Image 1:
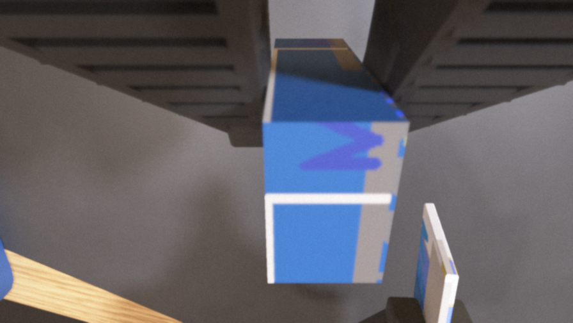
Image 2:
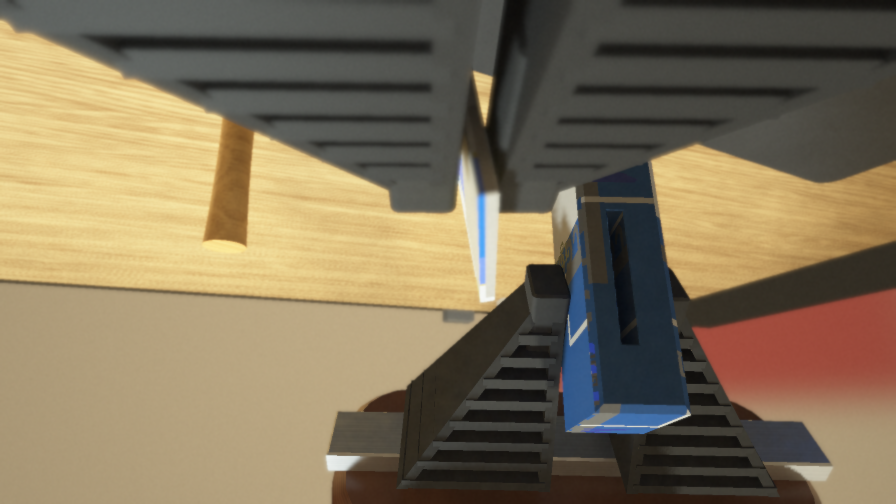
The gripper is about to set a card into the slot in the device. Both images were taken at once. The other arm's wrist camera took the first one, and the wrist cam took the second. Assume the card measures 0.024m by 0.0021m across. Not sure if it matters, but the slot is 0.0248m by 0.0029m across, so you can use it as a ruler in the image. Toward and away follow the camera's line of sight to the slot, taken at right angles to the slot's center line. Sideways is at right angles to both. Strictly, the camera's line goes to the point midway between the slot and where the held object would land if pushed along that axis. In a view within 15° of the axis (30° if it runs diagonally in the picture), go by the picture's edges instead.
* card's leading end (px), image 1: [439, 234]
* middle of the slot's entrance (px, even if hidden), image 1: [318, 193]
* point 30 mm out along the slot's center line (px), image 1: [312, 303]
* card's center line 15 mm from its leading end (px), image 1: [431, 286]
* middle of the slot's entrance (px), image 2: [622, 273]
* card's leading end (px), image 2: [473, 228]
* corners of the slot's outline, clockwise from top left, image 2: [606, 210], [622, 210], [639, 344], [621, 344]
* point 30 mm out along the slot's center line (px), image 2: [693, 179]
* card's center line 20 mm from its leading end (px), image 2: [470, 157]
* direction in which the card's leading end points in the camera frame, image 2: [0.06, 0.39, 0.92]
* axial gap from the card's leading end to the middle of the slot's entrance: 0.0115 m
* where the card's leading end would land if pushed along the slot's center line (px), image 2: [470, 259]
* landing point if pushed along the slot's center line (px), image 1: [450, 187]

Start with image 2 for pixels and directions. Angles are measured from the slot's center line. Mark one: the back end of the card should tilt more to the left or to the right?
right

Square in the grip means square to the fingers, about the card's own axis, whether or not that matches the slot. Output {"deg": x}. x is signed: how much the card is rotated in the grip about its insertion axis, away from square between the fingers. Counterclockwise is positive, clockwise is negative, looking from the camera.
{"deg": 8}

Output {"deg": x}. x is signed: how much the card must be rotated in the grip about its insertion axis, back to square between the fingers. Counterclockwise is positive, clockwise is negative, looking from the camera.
{"deg": -8}

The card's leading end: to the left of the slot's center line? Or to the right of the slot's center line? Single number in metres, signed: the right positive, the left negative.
-0.0247

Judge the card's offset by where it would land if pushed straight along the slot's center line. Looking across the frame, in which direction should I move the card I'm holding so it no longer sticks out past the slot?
To the right.

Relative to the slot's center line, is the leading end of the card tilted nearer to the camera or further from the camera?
further

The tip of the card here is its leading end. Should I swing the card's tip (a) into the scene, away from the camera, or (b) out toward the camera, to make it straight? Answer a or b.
b

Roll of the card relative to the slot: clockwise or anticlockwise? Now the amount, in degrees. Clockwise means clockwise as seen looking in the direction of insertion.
10° anticlockwise

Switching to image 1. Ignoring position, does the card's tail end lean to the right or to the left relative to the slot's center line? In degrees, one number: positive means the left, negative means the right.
-5

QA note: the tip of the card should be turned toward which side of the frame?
Right

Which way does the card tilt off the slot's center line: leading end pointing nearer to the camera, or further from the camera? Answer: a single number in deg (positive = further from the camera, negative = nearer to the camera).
0
